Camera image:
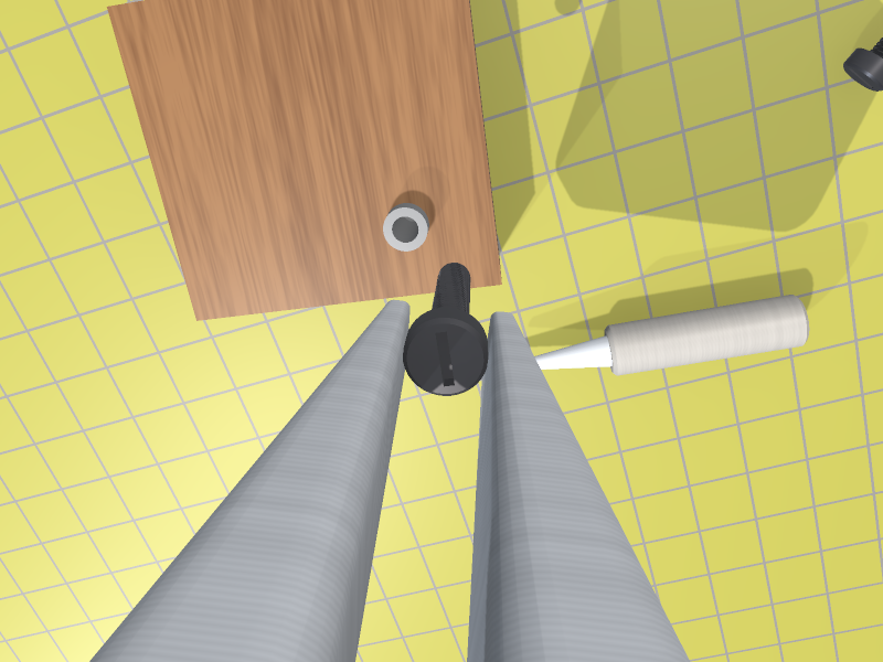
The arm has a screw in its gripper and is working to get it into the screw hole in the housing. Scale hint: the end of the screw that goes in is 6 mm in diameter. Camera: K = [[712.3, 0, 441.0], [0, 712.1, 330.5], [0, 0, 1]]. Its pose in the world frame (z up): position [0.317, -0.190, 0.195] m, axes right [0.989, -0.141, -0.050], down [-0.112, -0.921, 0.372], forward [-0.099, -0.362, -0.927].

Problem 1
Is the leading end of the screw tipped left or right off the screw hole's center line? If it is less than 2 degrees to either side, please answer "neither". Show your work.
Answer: Leading end at (454, 277)
30 mm back along its center line: (447, 342)
If it were straight, that would be at (447, 342)
The difference has a component of 0.0 px right
At about 7.18 px/mm, that's 0.0 / 7.18 = 0.0 mm
Its rear end leans asin(0.0 / 30) = 0° that way
Answer: neither
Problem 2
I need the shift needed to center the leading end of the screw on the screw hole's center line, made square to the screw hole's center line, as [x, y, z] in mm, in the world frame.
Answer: [-13.0, 0.2, 0.0]
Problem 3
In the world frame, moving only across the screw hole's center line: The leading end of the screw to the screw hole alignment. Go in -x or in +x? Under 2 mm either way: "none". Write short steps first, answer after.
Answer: Move right ≈ -12.9 mm, along [0.99, -0.14, 0.00]
Move down in the image ≈ 1.6 mm, along [-0.14, -0.99, 0.00]
x: -12.9 × 0.99 + 1.6 × -0.14 = -13.0 mm
Answer: -x
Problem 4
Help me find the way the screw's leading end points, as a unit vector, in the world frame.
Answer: [0.00, 0.00, -1.00]
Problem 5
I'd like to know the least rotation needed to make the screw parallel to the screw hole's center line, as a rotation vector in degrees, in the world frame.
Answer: [0, 0, 0]
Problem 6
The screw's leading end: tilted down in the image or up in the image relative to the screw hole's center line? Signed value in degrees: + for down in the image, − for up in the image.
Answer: 0
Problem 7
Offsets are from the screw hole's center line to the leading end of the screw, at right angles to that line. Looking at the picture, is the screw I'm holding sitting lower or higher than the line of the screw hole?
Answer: higher
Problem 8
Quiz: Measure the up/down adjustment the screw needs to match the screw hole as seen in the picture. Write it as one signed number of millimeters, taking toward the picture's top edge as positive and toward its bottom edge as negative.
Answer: -1.6 mm
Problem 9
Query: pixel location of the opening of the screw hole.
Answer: (405, 229)
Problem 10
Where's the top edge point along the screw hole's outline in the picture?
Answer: (405, 216)
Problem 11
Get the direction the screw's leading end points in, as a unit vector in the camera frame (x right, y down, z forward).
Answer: [0.05, -0.37, 0.93]
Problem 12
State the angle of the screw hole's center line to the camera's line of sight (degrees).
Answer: 15
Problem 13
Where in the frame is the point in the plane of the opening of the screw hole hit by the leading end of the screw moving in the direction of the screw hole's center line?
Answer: (460, 223)
